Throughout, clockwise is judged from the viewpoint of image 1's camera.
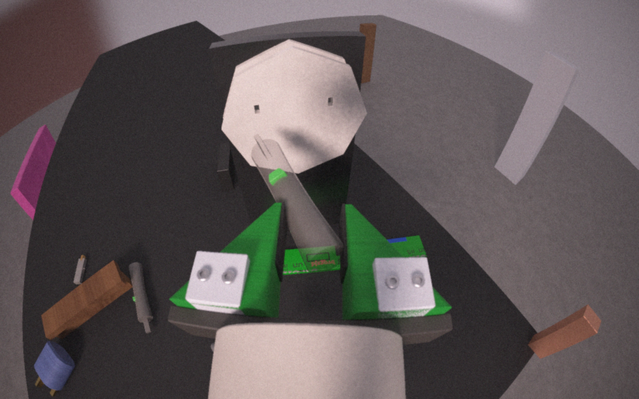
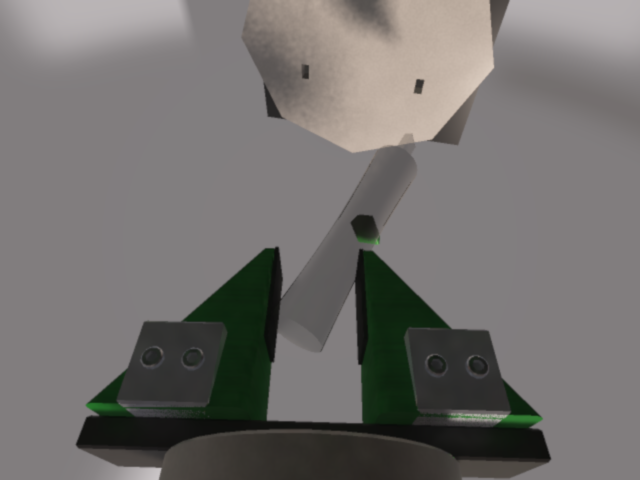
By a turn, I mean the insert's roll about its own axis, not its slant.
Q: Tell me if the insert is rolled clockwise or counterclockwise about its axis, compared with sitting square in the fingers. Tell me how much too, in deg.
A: counterclockwise, 24°
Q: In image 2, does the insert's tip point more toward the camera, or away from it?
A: away
